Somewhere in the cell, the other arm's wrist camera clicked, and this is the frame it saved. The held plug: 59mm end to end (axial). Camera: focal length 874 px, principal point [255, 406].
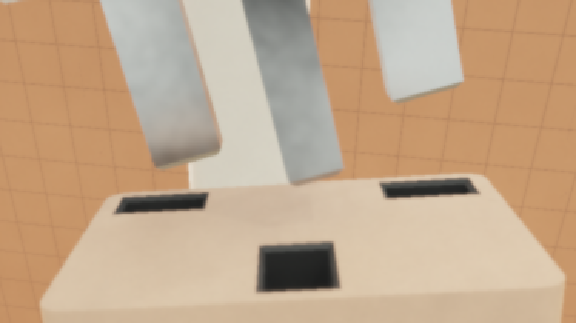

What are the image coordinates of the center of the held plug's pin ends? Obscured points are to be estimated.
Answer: [310, 148]
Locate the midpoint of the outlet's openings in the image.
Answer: [295, 230]
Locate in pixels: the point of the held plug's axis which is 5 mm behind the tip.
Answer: [295, 86]
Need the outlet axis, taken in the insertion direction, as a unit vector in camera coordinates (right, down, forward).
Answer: [0.06, 0.88, 0.48]
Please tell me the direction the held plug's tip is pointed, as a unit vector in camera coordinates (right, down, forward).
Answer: [0.27, 0.85, 0.45]
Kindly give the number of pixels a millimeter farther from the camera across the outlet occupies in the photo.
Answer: 4.2
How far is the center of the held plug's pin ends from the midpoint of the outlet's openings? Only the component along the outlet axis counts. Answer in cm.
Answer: 0.4 cm
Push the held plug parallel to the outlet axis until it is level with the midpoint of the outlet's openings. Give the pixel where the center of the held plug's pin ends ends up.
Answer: [312, 191]
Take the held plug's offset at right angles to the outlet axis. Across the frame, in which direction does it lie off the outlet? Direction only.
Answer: right
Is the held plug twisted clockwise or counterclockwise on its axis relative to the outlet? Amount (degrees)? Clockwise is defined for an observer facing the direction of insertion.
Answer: 1° counterclockwise
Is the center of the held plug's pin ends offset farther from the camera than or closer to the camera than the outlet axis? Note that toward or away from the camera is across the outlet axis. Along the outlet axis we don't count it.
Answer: Farther
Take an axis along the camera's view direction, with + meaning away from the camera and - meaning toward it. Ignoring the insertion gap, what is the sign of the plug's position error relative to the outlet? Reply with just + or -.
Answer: +
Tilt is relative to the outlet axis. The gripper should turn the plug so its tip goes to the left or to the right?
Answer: So the tip goes to the left.
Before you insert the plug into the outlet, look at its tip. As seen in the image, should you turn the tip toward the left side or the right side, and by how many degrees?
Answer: The left side, 12 degrees
